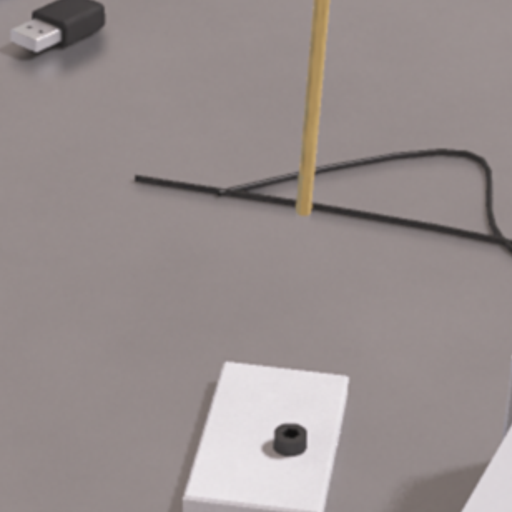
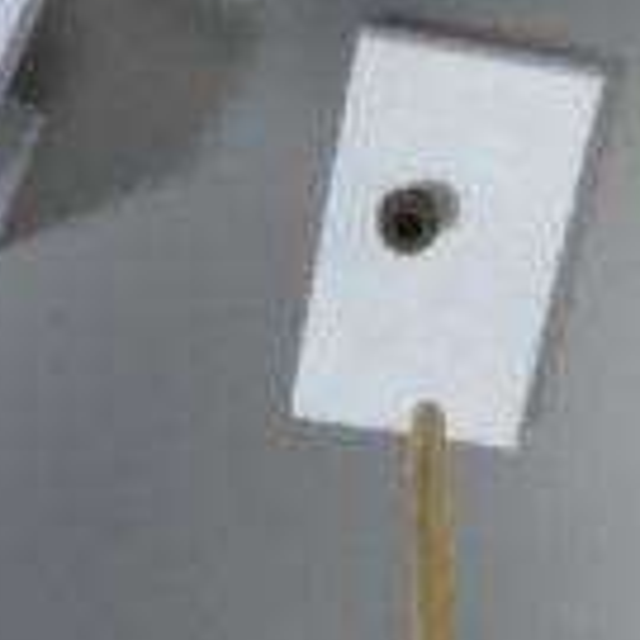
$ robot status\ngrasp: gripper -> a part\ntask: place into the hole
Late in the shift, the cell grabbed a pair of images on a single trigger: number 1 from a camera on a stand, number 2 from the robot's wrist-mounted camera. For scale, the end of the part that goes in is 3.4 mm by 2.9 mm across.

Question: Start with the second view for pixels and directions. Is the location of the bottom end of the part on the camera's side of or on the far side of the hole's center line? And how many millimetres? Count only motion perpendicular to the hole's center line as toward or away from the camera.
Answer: camera's side, 2.6 mm

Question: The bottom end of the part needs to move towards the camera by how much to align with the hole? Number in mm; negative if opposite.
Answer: -2.6

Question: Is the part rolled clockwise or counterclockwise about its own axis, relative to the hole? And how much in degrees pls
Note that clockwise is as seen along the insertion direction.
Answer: Hard to tell from this view: somewhere between 11 deg clockwise and 33 deg counterclockwise. A closer look or another angle would help.
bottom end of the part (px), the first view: [303, 213]
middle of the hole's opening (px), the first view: [290, 432]
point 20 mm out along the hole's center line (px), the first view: [294, 363]
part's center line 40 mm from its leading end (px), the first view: [317, 46]
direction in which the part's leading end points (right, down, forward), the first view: [-0.07, 0.86, 0.50]
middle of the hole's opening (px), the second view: [408, 225]
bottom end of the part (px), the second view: [428, 414]
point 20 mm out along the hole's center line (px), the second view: [413, 281]
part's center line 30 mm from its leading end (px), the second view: [432, 578]
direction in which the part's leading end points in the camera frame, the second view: [-0.08, -0.56, 0.82]
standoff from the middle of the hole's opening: 62.2 mm
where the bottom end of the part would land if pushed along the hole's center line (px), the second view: [408, 207]
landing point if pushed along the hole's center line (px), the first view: [291, 439]

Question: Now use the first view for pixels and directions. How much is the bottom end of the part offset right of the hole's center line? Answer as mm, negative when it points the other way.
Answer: 0.2
